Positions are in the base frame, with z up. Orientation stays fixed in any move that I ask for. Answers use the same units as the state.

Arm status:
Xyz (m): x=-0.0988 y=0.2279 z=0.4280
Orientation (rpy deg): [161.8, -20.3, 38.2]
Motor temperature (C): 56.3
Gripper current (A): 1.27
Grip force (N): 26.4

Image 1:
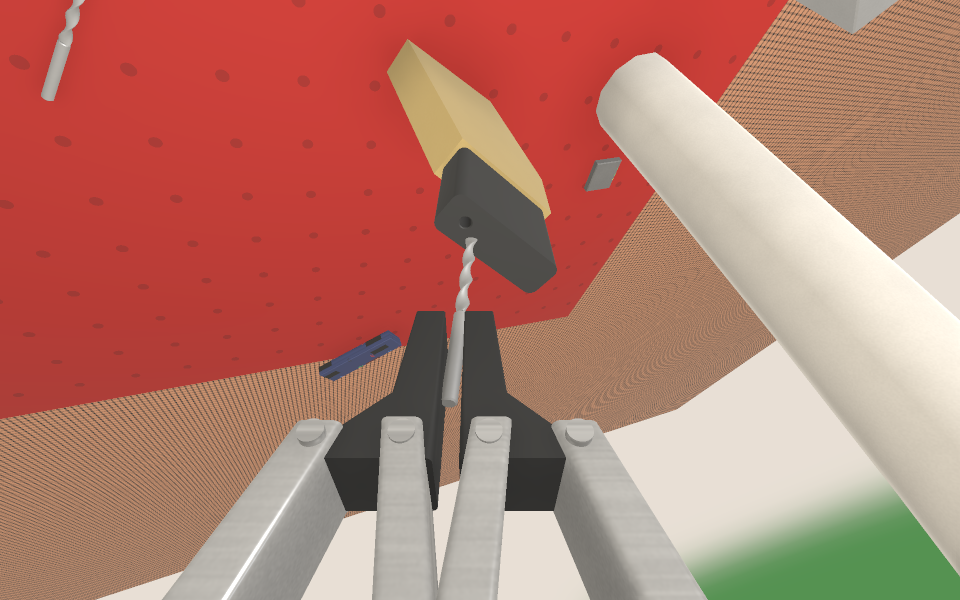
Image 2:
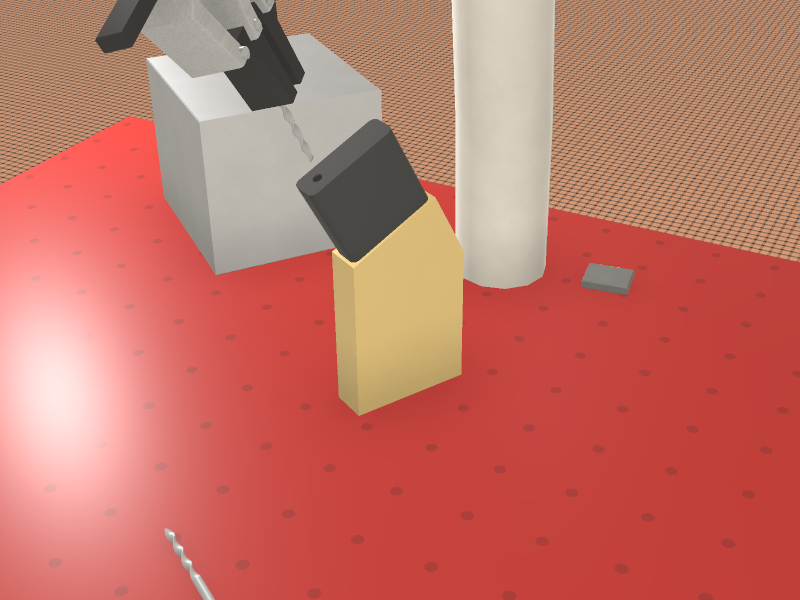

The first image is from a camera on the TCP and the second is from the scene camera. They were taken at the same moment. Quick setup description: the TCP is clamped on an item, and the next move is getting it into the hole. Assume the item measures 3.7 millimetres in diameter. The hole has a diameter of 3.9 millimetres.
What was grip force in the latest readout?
26.4 N
